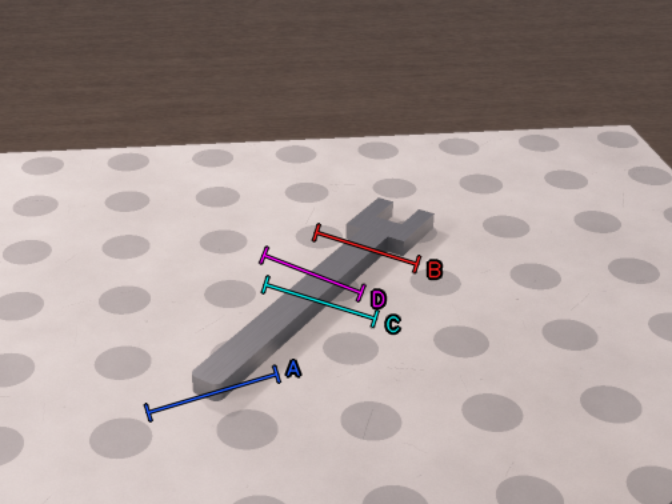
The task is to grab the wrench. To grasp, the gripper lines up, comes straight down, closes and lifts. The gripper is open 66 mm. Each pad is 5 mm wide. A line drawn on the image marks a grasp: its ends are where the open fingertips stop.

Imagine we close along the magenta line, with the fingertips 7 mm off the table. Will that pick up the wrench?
Yes
